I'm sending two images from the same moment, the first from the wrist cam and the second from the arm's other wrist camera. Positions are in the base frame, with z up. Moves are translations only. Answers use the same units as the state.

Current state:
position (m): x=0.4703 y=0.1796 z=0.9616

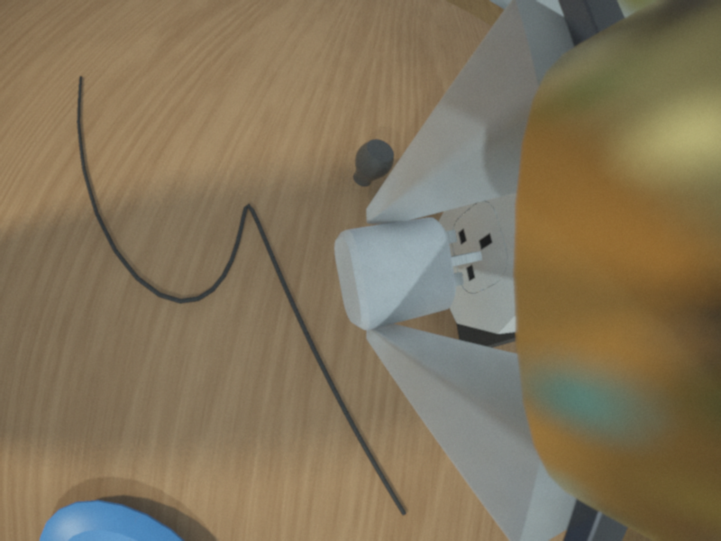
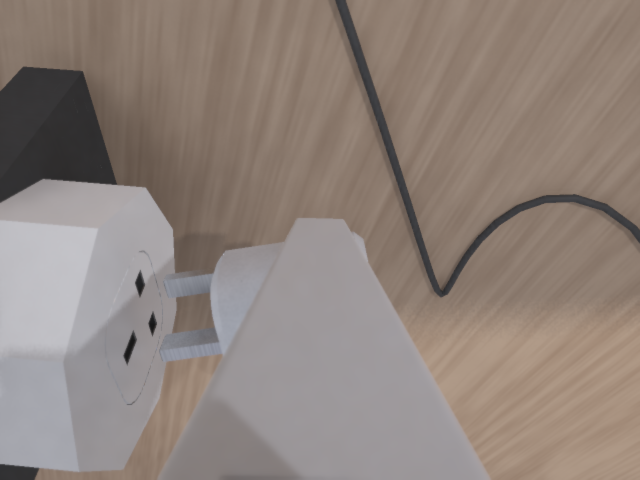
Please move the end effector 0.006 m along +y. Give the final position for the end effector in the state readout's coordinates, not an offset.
x=0.4703 y=0.1856 z=0.9616
